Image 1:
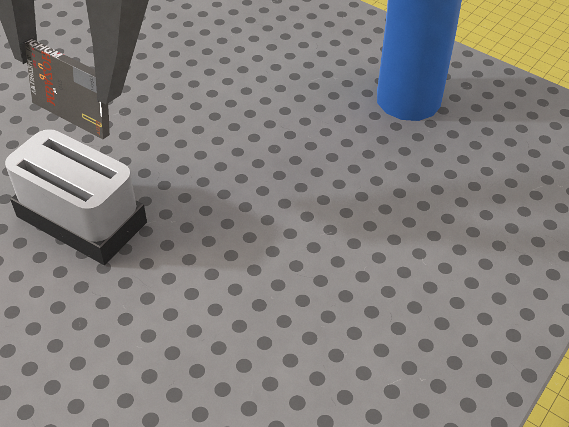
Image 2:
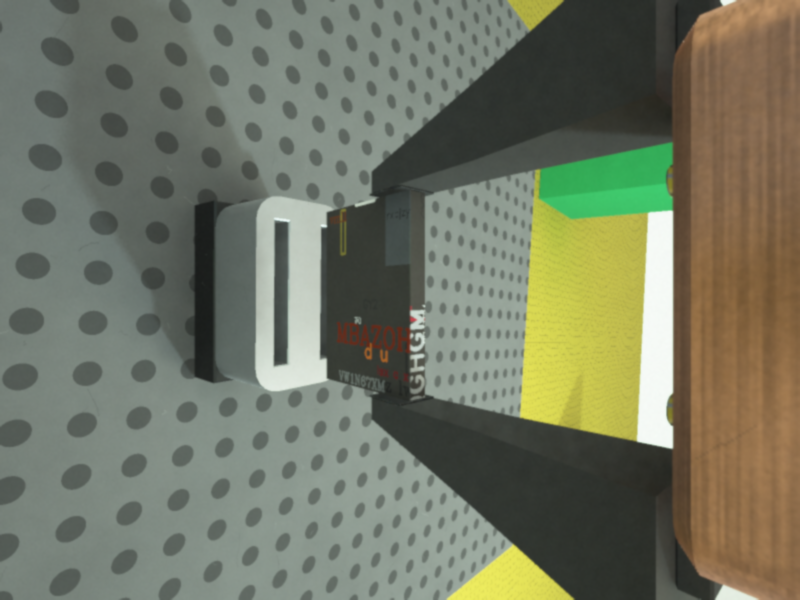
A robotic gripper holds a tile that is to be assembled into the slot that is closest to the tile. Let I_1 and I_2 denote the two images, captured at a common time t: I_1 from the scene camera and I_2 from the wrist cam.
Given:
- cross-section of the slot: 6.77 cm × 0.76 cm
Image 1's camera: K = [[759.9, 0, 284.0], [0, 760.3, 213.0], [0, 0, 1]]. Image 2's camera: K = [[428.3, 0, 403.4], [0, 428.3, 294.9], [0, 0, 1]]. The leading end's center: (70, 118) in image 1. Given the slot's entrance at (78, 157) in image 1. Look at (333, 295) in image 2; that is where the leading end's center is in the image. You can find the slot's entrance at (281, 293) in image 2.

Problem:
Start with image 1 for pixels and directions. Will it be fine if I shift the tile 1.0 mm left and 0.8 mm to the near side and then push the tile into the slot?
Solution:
No. Swing the tile's tail end 7 degrees left and 4 degrees to the near side, pivoting on its leading end. Then make that move, and slide it straight in.
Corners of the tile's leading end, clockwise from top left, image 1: (32, 102), (39, 98), (109, 135), (103, 139)
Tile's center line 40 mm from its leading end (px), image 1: (66, 71)
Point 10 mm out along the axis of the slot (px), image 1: (76, 148)
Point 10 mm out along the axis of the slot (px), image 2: (294, 293)
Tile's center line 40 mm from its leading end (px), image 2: (397, 295)
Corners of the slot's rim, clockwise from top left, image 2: (275, 219), (289, 221), (288, 363), (274, 366)
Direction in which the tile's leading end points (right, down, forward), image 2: [-0.67, 0.00, 0.75]
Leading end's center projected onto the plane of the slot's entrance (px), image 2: (279, 293)
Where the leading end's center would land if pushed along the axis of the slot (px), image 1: (80, 156)
